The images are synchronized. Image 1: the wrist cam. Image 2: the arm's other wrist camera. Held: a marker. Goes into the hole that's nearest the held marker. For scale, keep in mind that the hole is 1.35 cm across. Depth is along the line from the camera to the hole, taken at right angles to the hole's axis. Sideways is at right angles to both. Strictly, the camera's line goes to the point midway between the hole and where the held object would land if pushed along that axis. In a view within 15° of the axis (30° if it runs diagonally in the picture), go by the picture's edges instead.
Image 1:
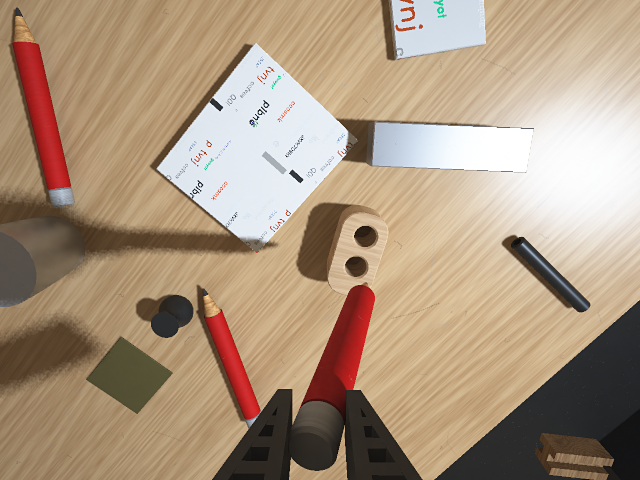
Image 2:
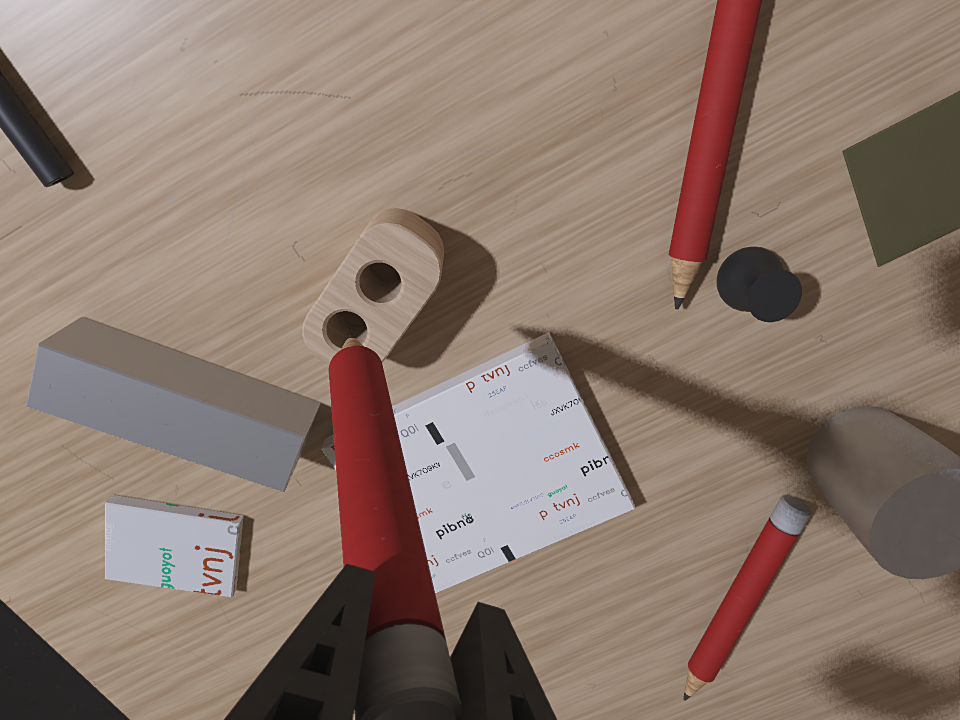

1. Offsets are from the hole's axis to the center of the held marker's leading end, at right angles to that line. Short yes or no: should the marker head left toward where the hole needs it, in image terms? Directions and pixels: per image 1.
Yes
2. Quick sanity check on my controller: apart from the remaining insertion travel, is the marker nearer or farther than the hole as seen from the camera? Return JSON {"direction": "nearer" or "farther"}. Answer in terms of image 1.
{"direction": "nearer"}
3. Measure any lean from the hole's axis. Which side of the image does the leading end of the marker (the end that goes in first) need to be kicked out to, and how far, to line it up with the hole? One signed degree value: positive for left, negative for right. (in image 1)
12°
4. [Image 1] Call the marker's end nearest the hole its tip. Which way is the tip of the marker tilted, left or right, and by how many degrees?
Right, 12 degrees
